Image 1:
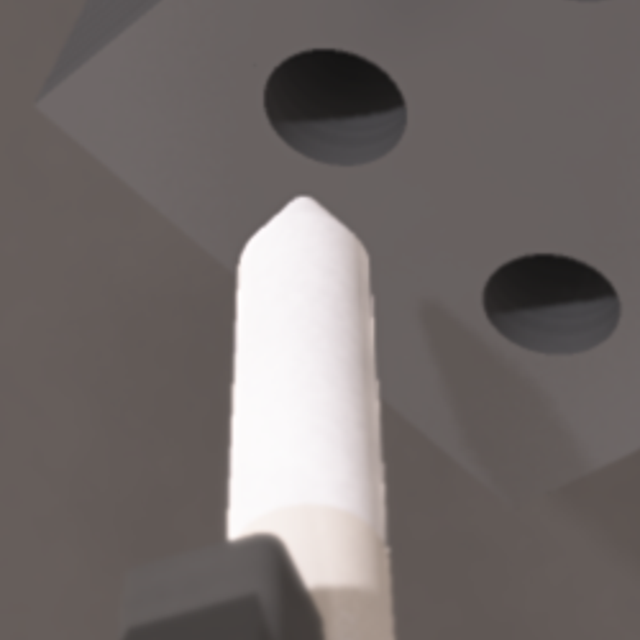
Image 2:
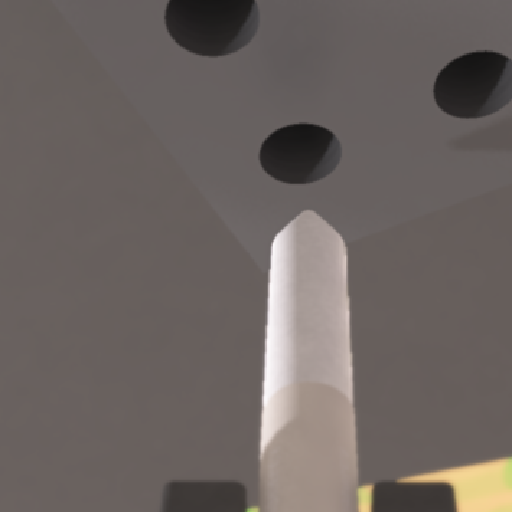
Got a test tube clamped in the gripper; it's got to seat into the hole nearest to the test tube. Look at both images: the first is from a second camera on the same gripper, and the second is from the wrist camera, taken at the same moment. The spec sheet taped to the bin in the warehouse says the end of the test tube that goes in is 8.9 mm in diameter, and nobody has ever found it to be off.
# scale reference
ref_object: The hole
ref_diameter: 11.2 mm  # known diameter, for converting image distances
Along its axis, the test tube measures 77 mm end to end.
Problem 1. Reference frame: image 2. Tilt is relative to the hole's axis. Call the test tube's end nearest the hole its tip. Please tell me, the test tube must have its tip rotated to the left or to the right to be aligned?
To the left.
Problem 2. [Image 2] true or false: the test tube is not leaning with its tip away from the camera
false
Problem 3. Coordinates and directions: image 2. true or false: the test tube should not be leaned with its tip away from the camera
true
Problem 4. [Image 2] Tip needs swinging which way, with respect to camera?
Toward the camera.
